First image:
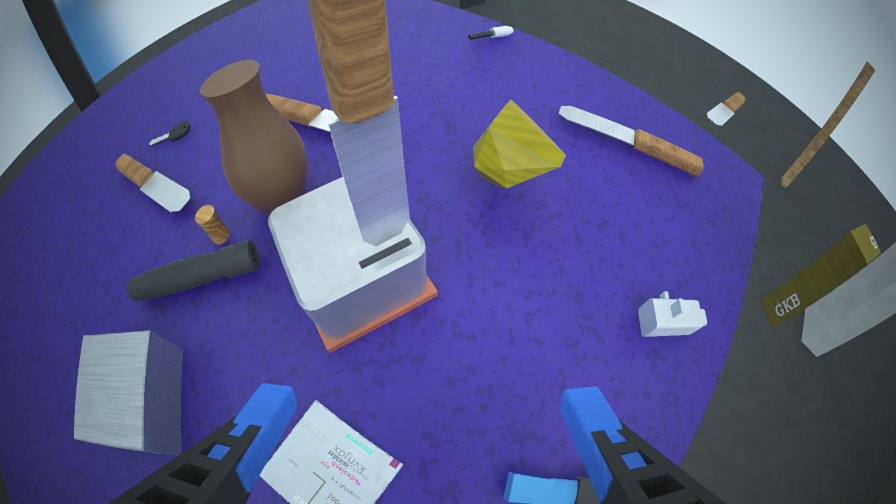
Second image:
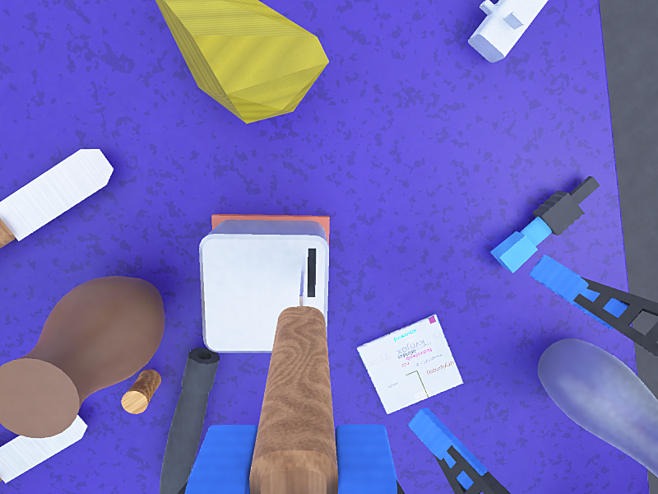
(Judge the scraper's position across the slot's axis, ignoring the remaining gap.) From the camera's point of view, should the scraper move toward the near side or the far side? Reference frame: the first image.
Toward the near side.
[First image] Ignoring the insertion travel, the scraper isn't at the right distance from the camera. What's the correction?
Bring it closer to the camera.
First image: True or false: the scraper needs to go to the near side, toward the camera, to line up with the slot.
True
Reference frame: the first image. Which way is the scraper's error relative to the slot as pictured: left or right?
Right
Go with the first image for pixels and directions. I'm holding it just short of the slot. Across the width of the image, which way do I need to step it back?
To the left.
